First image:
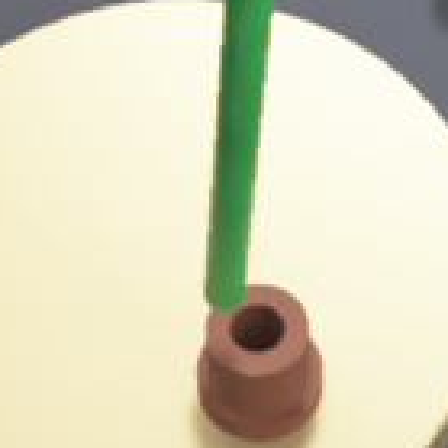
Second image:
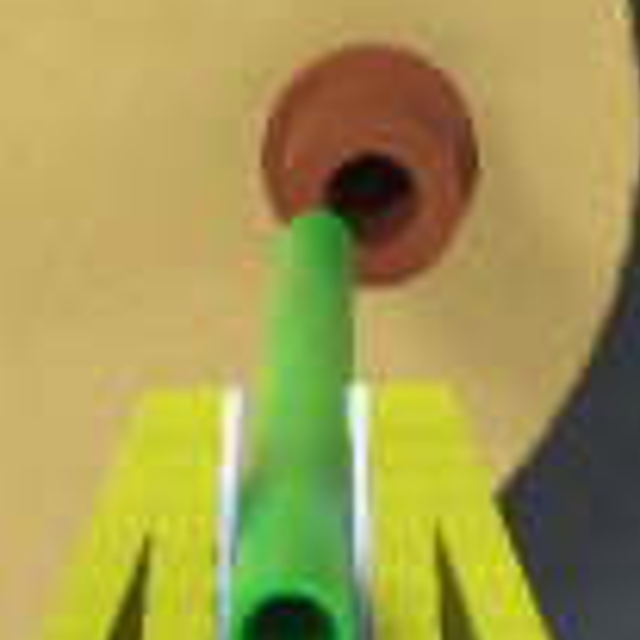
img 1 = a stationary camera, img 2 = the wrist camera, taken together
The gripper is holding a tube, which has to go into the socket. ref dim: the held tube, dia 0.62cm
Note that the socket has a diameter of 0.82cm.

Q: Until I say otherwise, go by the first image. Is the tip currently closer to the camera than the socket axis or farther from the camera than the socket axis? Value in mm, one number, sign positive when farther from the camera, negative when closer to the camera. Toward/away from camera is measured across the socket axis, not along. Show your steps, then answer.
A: The first image: tip at [224, 293], socket at [257, 328]
The second image: tip at [317, 248], socket at [371, 200]
Let g be the gap along the axis, d the offset away from the first image's camera, and s the offset to the right in the first image
s ≈ -4.4 mm
In the first image it looks 5.3 mm out along the axis: 0.49 g + 0.87 d + 0.01 s = 5.3
In the second image it looks 3.8 mm out along the axis: 0.26 g - 0.56 d - 0.79 s = 3.8
Solving: g = 6.5 mm, d = 2.5 mm
Answer: 2.5
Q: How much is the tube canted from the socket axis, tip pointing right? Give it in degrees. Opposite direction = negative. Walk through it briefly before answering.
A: Tip at [224, 293]
50 mm back along its center line: [243, 69]
If it were straight, that would be at [208, 90]
The difference has a component of 36.2 px right
At about 8.0 px/mm, that's 36.2 / 8.0 = 4.5 mm
Its back end leans asin(4.5 / 50) = 5° that way, so its tip points left
Answer: -5
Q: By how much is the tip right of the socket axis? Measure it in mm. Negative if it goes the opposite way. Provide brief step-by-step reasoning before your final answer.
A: Tip at [224, 293], socket at [257, 328]
Gap along the axis ≈ 6.5 mm
Pushed straight in, it lands at [226, 315]
Its miss has a component of 30.1 px left
Scale that way ≈ 6.84 px/mm
Offset = 30.1 / 6.84 = 4.4 mm
Answer: -4.4
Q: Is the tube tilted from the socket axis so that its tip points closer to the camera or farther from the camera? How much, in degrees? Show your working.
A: If it were straight, the tube would be seen about 30° from end-on
It's seen about 34° from end-on
Its back end leans 34 - 30 = 4° farther from the camera, so its tip points closer to the camera
Answer: 4 degrees closer
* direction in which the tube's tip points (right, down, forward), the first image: [-0.03, 0.50, 0.87]
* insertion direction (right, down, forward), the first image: [0.05, 0.44, 0.90]
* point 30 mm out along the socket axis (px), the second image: [373, 306]
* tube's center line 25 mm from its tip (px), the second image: [313, 306]
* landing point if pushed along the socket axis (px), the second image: [318, 227]
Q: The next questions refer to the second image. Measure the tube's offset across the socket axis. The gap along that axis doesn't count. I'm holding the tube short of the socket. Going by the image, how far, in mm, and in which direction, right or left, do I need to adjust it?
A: 4.5 mm, right
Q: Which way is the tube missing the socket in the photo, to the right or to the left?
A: It's missing it to the left.
